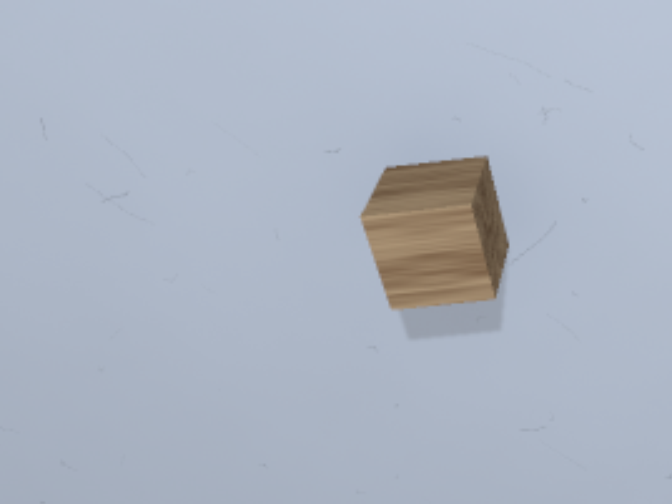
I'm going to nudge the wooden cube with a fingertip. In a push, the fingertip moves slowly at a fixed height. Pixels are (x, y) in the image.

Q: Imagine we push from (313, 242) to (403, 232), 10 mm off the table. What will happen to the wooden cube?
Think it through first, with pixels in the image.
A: In the image, it goes mostly right.
The center of mass is at (439, 232). Projected to the push's height, it's at (441, 228).
The push's line passes through the center of mass.
Pushing right, through the center of mass, slides it with almost no turn.
Answer: It slides along with almost no turn.
